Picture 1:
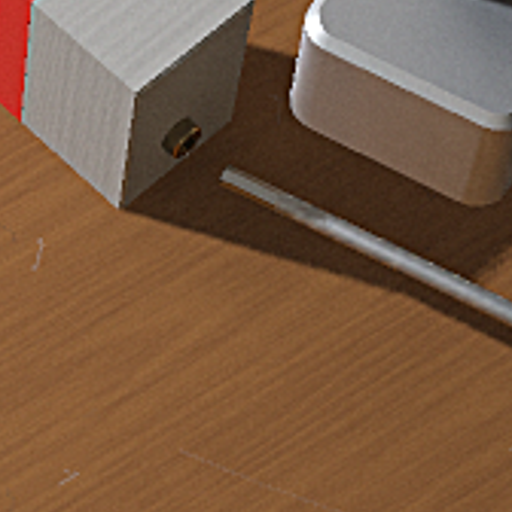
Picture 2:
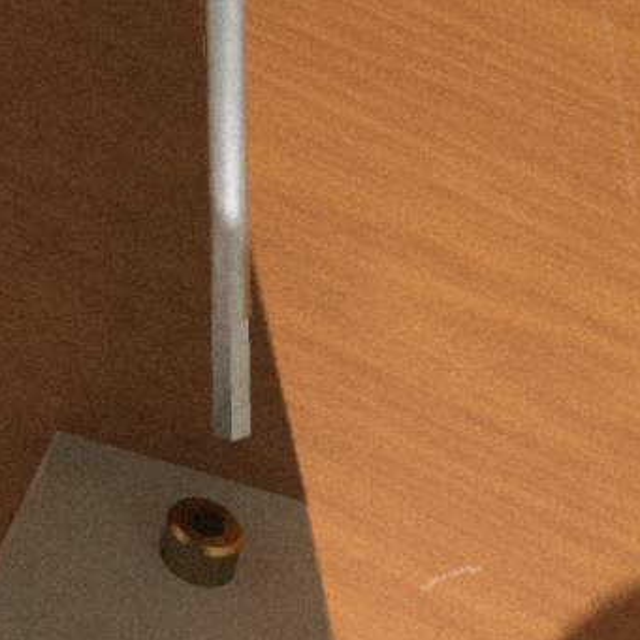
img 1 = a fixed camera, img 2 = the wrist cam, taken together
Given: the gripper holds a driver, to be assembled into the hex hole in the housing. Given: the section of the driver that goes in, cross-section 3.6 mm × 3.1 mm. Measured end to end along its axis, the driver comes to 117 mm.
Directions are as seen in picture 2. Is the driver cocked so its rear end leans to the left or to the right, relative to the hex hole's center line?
left
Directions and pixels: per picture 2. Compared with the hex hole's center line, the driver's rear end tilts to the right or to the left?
left
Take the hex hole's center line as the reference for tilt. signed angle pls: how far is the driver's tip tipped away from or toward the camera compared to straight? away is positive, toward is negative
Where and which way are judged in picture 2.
+4°
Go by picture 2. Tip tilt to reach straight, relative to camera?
4° toward the camera.
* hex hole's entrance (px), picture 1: (188, 144)
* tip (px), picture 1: (223, 174)
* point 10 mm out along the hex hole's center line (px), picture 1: (232, 182)
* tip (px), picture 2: (231, 431)
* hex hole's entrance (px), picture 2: (206, 521)
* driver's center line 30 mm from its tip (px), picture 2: (226, 79)
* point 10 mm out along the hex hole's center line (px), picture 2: (238, 407)
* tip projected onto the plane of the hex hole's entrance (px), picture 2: (206, 522)
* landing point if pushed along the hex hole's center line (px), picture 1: (188, 143)
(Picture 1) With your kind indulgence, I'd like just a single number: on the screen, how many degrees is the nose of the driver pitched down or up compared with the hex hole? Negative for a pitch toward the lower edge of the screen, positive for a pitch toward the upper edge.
-15°
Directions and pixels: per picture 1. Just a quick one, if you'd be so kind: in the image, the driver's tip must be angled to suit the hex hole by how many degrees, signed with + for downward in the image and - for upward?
-15°
